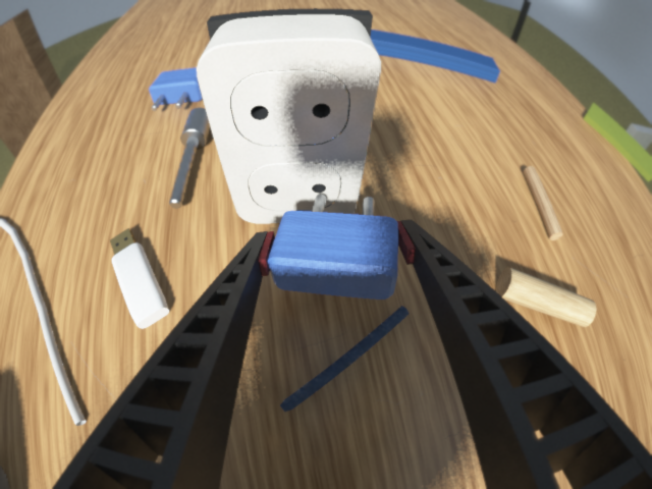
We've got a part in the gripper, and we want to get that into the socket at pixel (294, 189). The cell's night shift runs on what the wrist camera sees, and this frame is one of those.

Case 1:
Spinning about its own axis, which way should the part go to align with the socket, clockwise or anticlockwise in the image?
It should go clockwise.
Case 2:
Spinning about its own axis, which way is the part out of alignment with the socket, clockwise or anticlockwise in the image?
It's out anticlockwise.
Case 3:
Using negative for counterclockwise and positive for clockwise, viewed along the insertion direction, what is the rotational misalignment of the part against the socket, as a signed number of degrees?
-6.1°
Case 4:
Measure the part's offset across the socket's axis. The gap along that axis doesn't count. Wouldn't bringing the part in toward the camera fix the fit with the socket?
Yes
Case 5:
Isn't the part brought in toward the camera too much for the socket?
No
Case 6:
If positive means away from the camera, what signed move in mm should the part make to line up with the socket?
-3.0 mm
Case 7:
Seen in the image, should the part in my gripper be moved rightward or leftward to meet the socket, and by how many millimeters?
Leftward, 19.5 mm
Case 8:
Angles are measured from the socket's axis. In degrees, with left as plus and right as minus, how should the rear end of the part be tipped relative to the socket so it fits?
-11.6°
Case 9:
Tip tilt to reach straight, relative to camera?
10.3° toward the camera.
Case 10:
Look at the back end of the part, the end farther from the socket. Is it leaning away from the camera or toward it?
Toward it
